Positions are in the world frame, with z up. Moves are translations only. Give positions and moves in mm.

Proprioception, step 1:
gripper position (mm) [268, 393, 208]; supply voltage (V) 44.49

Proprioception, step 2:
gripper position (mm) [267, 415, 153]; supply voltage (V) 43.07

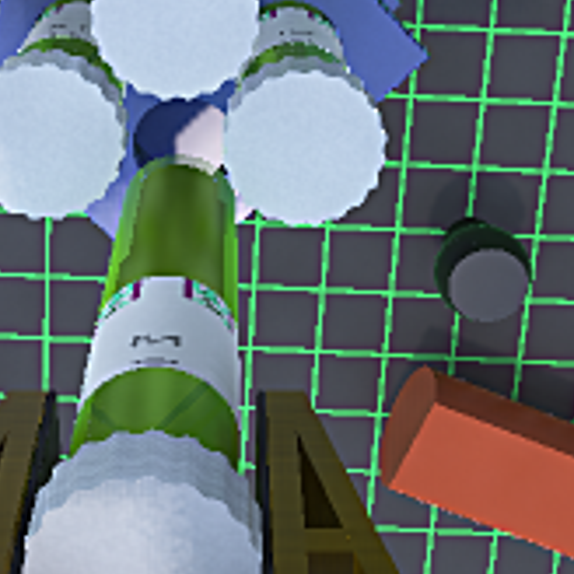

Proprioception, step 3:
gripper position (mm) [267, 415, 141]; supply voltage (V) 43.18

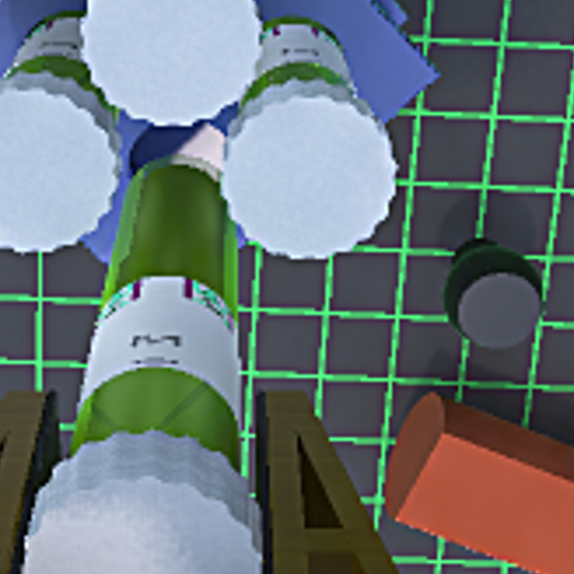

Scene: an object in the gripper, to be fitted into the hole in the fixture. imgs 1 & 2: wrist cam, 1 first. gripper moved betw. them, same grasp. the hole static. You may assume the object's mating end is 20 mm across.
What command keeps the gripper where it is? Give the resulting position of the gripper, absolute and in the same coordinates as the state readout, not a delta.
[267, 415, 141]

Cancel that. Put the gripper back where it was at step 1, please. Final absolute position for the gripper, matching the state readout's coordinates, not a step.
[268, 393, 208]
